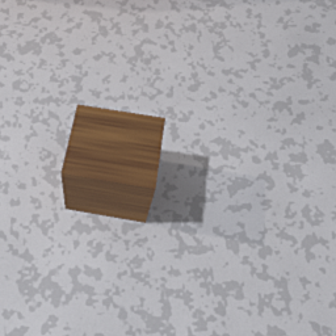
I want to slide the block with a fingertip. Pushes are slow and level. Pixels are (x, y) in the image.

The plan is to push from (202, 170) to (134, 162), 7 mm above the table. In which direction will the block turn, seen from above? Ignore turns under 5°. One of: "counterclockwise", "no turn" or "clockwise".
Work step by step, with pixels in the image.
In the image, it goes mostly left.
The center of mass is at (112, 165). Projected to the push's height, it's at (111, 175).
The push's line passes above the center of mass.
Pushing left, above the center of mass, turns it counterclockwise.
Answer: counterclockwise
